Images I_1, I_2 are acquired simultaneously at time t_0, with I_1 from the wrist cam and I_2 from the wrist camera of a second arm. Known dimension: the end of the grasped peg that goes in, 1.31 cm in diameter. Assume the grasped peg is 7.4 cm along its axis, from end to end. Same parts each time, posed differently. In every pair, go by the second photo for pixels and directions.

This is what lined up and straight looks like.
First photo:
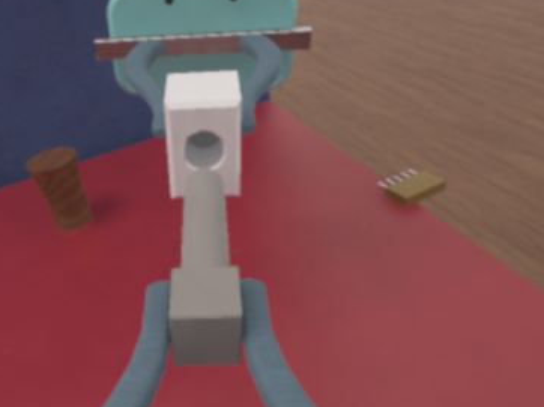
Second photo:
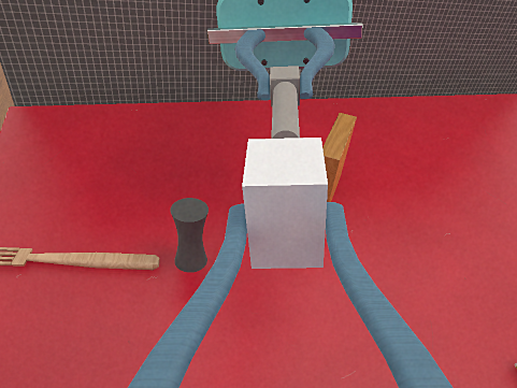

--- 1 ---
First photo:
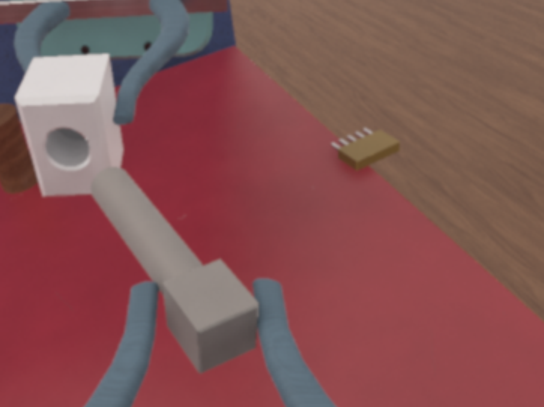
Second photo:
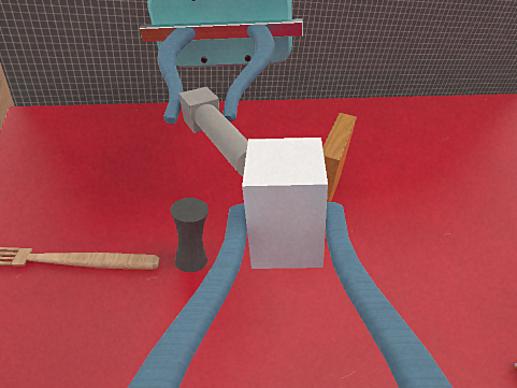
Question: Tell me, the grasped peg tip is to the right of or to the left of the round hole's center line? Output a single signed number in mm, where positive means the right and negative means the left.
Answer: -15
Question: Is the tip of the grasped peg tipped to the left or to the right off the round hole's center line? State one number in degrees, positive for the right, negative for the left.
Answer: +28
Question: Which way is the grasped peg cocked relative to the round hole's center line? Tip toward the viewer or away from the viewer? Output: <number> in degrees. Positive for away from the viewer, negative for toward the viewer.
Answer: -3
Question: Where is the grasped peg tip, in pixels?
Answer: (250, 163)

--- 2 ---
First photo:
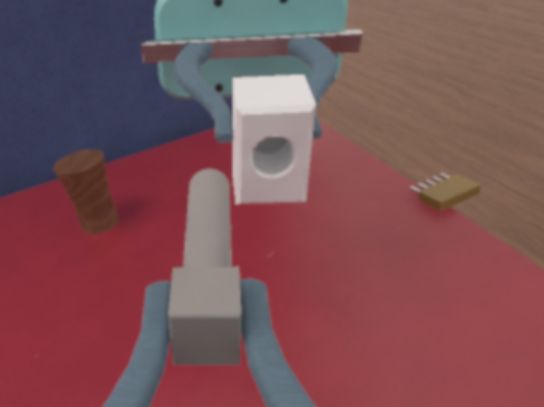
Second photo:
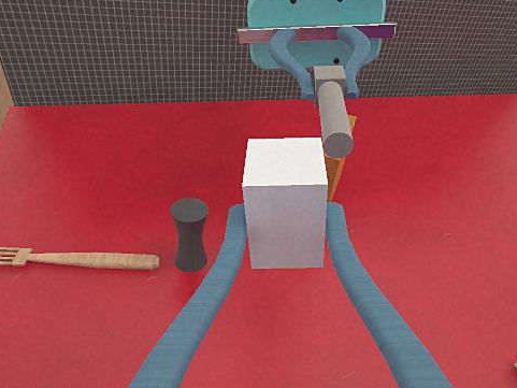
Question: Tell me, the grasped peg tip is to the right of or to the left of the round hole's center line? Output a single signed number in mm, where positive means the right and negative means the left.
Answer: +23
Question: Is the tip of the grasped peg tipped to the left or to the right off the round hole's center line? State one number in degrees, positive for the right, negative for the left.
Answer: -1
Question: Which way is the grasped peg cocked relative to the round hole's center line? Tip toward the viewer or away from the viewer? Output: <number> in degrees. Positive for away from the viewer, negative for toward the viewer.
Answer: 0
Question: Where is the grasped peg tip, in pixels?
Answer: (338, 145)

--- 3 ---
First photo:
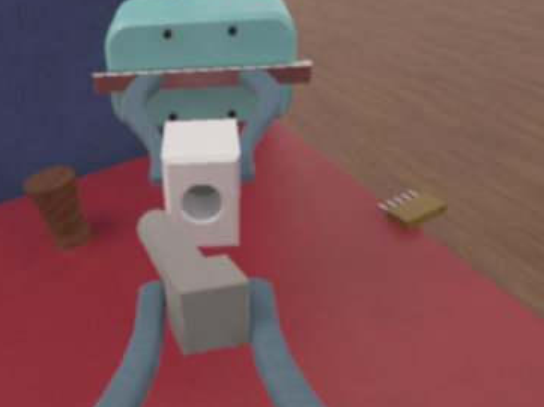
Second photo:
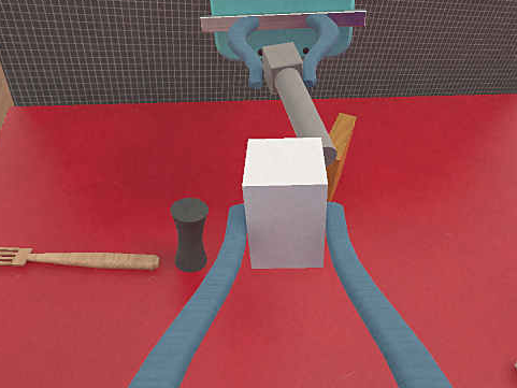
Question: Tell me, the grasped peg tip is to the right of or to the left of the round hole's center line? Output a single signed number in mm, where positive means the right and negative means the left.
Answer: +16
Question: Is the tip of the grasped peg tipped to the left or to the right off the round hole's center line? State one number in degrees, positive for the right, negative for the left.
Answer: +14
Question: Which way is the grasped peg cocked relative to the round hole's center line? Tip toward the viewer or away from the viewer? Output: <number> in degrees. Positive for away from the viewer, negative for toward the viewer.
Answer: +17
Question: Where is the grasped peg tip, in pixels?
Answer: (322, 158)

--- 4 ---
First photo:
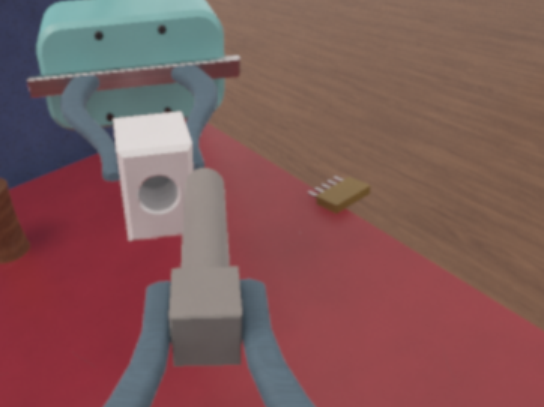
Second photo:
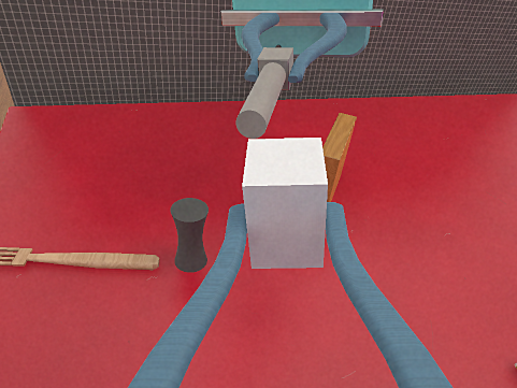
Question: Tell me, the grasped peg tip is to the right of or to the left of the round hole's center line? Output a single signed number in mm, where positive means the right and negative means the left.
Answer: -15
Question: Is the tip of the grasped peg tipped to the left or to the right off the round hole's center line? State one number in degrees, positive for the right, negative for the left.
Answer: -9
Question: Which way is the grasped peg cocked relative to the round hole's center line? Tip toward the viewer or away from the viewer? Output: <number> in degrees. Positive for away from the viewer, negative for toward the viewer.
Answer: +1
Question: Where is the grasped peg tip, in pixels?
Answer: (251, 124)

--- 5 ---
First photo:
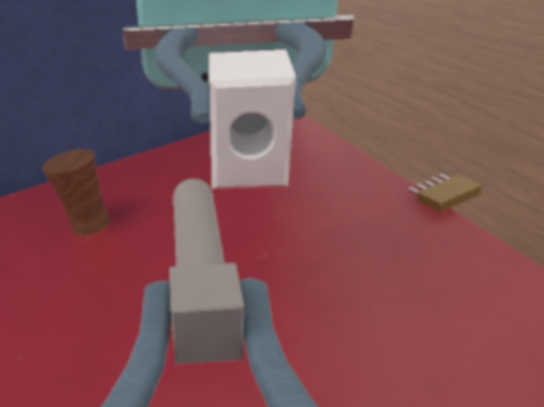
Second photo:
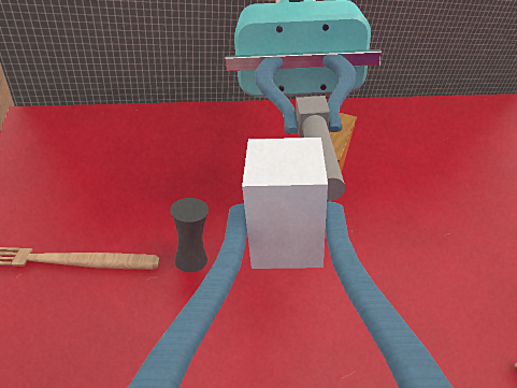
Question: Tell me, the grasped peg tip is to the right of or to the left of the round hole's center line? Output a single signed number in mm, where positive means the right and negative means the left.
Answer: +18
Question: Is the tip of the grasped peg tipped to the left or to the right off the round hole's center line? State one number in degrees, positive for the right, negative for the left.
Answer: +4
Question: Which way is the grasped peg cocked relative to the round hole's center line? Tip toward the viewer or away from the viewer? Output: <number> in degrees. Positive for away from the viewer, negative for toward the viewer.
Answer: +3
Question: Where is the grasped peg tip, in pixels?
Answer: (330, 189)
